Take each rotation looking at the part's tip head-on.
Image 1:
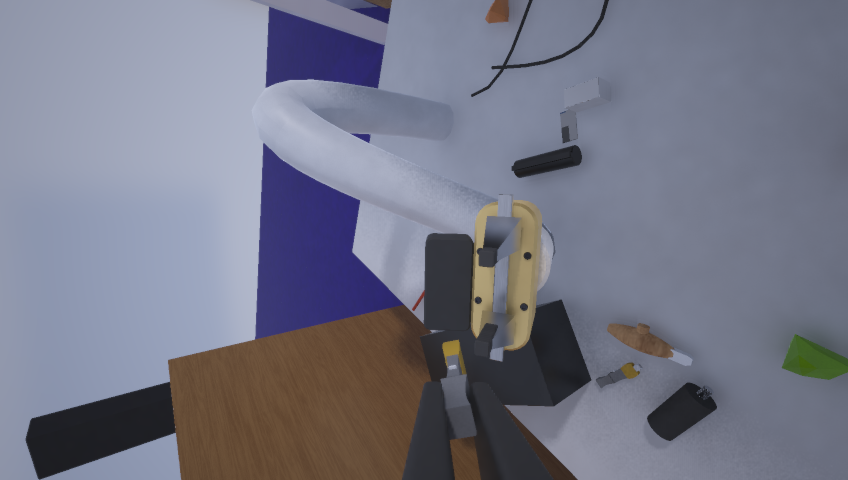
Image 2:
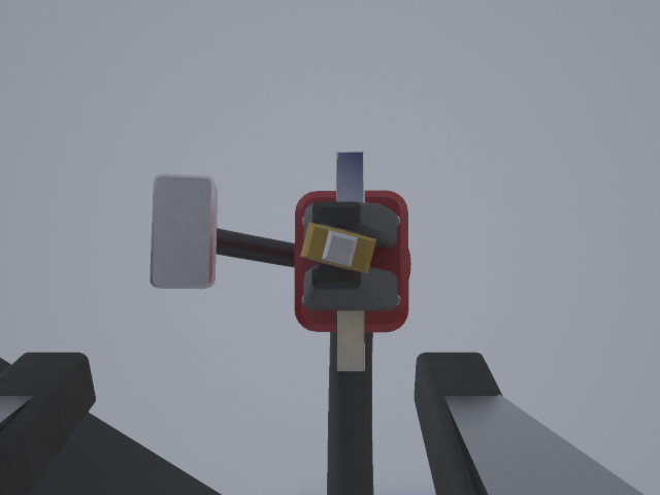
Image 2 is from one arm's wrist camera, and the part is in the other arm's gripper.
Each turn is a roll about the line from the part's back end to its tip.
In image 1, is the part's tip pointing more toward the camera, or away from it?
Away
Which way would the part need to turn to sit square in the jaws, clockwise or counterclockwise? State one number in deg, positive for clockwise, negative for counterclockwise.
-14.1
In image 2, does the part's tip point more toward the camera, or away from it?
Toward
